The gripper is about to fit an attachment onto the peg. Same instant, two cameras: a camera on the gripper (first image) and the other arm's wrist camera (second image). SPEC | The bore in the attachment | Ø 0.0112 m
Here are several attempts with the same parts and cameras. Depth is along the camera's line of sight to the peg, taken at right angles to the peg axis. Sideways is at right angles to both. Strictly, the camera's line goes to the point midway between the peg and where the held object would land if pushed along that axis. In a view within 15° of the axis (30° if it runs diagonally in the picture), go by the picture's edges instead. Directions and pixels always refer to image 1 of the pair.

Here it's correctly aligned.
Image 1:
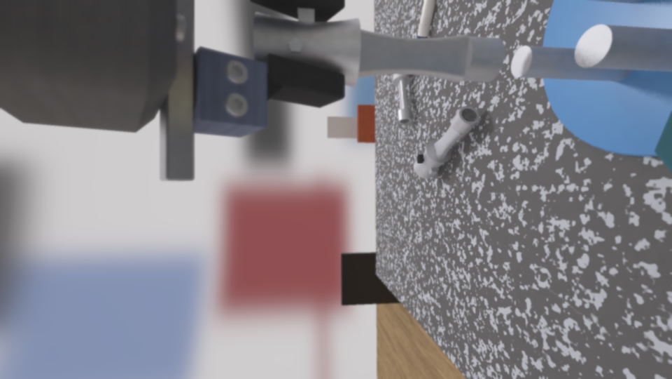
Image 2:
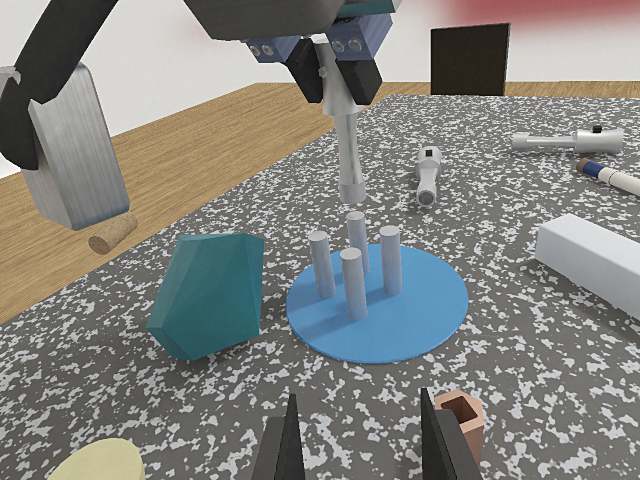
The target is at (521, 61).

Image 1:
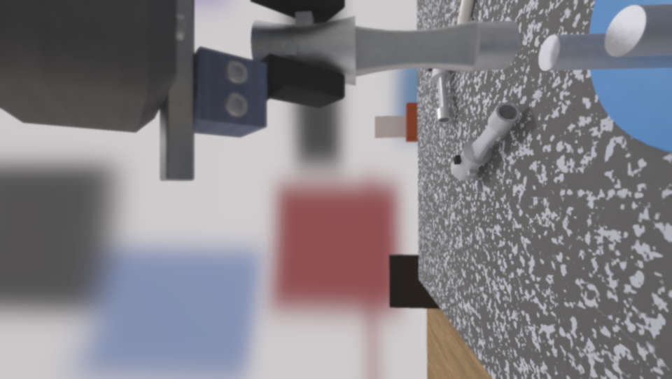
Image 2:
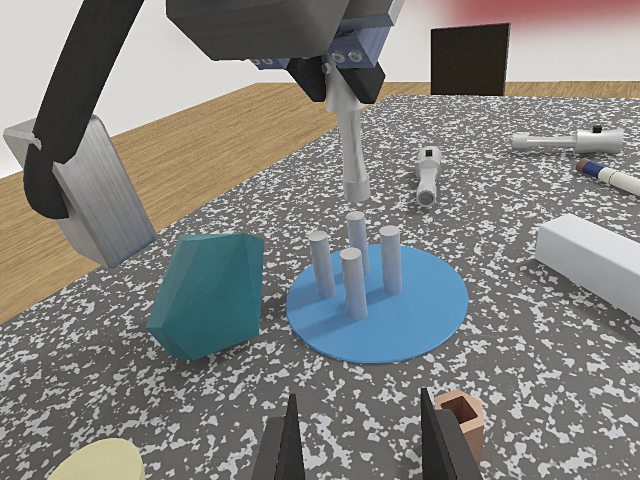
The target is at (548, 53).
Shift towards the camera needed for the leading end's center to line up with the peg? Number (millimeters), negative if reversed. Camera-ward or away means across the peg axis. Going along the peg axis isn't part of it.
1.3
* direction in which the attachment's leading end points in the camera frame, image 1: [1.00, -0.01, -0.06]
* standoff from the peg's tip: 13.0 mm

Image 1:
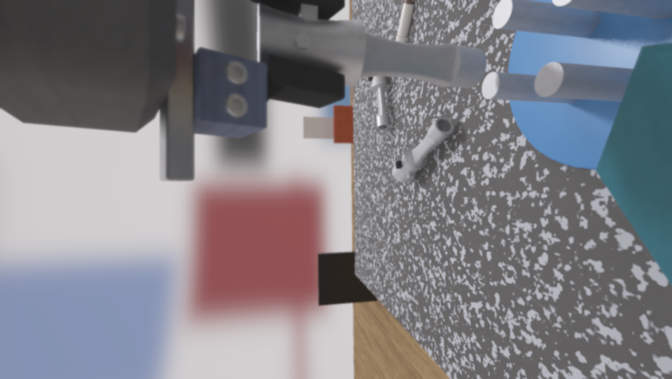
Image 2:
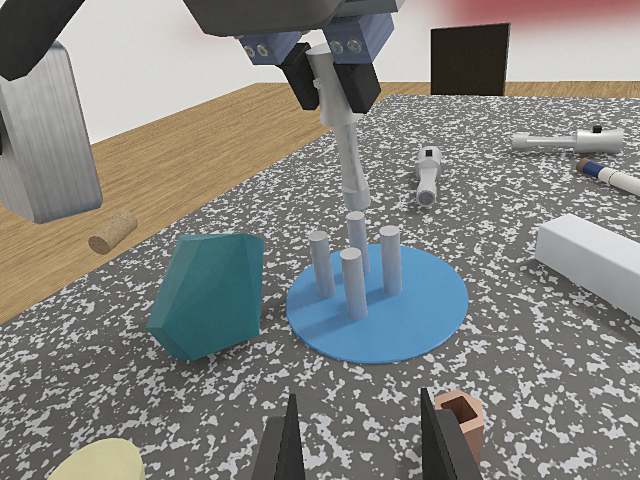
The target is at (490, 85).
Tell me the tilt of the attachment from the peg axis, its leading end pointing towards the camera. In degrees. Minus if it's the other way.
-6
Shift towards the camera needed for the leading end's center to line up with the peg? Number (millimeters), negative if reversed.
-1.2
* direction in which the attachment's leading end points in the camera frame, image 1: [0.96, -0.01, 0.29]
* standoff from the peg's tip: 10.4 mm

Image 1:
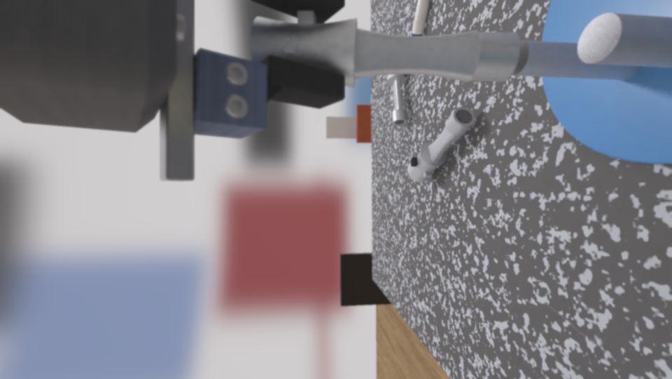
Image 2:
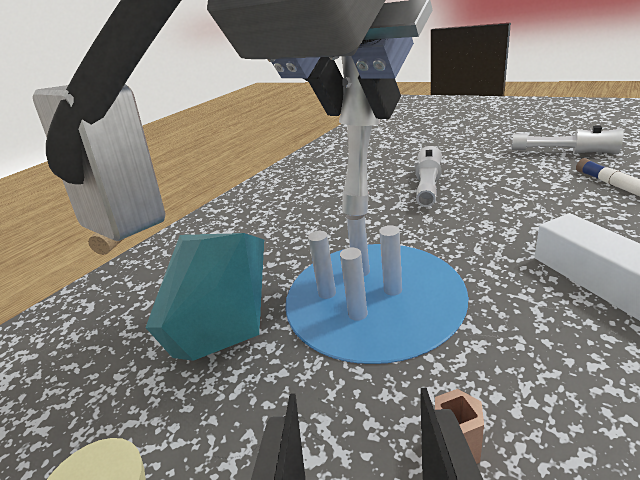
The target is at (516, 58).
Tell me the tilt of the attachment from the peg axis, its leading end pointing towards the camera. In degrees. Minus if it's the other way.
11
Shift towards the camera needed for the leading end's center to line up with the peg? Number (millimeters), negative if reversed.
0.0
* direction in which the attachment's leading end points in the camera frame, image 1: [1.00, 0.05, -0.07]
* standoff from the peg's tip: 2.9 mm

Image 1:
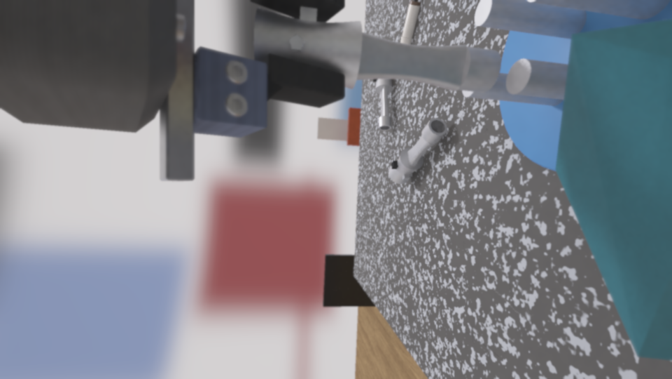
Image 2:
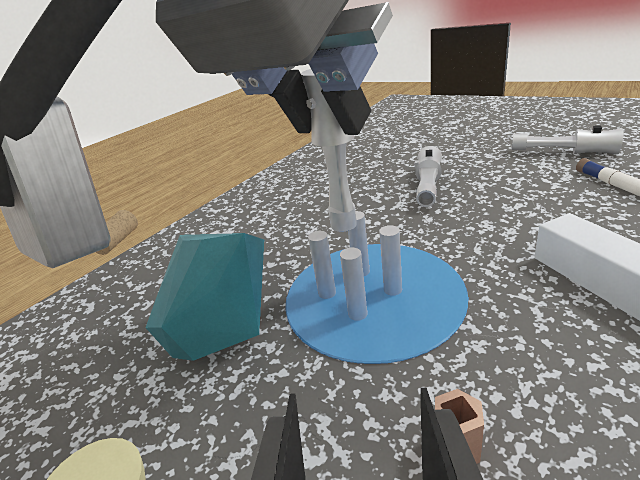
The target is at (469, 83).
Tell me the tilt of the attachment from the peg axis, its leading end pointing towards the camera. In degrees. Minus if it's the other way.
0
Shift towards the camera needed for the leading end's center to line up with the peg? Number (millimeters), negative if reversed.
-11.4
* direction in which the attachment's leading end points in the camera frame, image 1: [0.99, 0.05, 0.14]
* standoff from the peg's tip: 0.2 mm

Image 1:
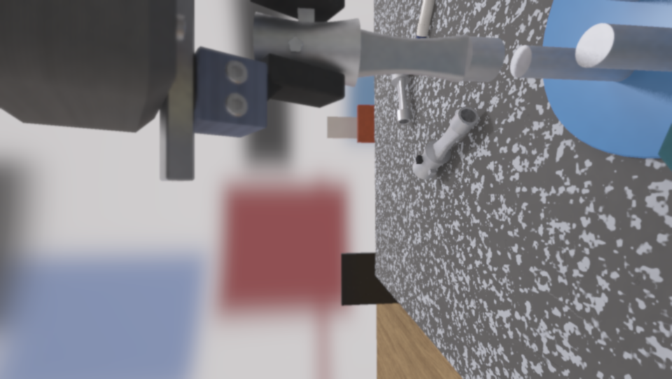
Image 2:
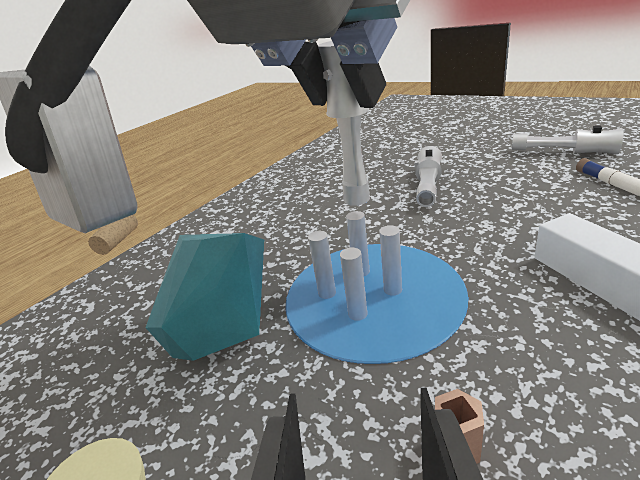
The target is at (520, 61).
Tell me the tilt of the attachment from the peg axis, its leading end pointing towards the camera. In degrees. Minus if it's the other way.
0
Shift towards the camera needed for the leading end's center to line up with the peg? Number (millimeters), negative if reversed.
2.3
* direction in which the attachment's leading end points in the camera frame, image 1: [0.99, 0.00, 0.10]
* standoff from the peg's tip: 9.6 mm
